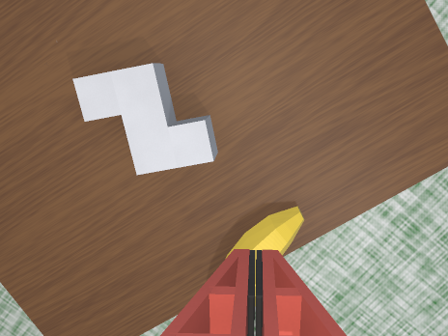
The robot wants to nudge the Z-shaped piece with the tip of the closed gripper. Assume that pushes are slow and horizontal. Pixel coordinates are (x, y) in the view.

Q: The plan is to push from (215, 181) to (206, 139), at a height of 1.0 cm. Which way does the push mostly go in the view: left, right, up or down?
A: up

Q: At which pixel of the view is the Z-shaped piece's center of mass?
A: (150, 118)

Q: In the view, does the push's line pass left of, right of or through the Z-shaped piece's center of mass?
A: Right of it

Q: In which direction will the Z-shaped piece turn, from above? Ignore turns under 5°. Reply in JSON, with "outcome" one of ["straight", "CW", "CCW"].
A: {"outcome": "CCW"}
